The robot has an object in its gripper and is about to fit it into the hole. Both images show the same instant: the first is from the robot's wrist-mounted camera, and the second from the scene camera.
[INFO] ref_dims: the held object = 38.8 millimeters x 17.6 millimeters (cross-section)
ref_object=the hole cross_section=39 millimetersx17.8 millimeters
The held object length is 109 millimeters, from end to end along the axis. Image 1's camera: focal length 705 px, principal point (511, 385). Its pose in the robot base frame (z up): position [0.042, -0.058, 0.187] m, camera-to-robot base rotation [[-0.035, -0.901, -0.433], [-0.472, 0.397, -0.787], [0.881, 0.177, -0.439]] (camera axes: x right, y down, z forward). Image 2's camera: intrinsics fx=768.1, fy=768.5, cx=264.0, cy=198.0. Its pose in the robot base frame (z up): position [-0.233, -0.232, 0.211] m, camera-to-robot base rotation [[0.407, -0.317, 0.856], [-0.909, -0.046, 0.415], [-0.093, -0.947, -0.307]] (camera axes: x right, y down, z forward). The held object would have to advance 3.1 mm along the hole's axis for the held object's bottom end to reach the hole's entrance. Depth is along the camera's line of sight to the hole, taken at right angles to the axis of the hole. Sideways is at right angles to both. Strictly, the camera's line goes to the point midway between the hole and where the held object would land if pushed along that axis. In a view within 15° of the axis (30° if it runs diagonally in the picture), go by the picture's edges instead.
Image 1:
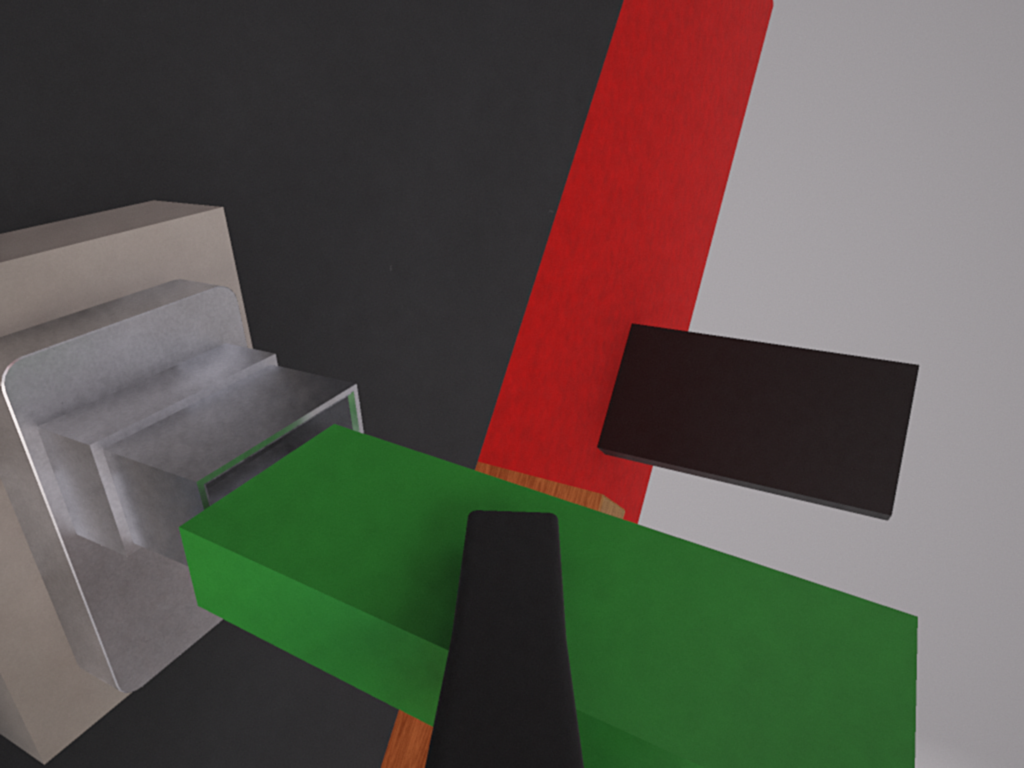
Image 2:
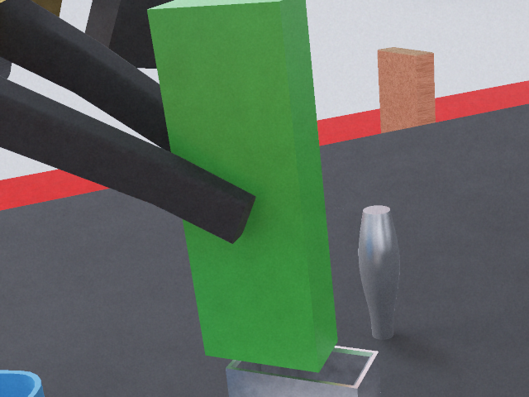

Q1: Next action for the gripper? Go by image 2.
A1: Swing the object's back end 4 deg to the far side, pivoting on its tip. Shift the object 9 mm right and 3 mm to the near side. Then slide it straight in.
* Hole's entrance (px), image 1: (295, 474)
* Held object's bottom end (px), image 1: (271, 507)
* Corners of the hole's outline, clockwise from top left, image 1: (209, 486), (351, 396), (361, 465), (230, 565)
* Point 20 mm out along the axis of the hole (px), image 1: (372, 498)
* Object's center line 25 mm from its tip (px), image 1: (375, 550)
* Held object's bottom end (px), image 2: (271, 348)
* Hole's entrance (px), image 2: (302, 359)
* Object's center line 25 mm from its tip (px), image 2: (262, 279)
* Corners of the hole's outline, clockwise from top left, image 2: (258, 338), (369, 353), (352, 383), (234, 365)
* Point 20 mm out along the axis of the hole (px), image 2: (297, 302)
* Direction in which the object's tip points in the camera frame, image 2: [0.12, 0.92, 0.37]
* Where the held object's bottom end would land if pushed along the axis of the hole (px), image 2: (272, 357)
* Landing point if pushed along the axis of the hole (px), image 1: (259, 503)
